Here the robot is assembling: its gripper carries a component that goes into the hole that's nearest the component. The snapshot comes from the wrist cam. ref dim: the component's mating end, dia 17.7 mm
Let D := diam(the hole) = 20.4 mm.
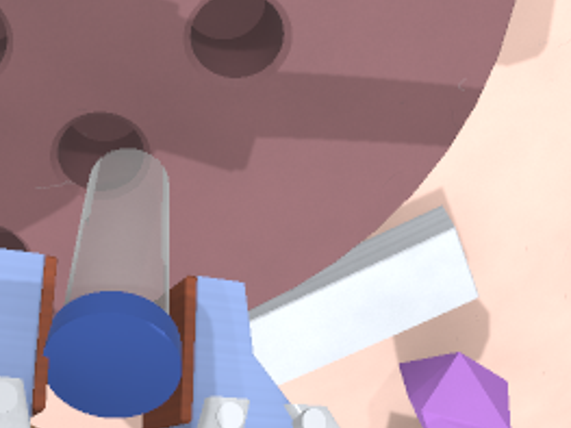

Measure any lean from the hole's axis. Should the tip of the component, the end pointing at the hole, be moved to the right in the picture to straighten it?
No
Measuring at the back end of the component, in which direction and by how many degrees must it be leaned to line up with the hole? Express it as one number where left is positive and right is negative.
-3°
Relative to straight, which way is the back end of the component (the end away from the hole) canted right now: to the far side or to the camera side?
Camera side
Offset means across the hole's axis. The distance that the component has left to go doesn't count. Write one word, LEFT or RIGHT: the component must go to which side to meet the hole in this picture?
LEFT
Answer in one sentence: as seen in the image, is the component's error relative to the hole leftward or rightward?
Its error is rightward.
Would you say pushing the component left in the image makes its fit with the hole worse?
No
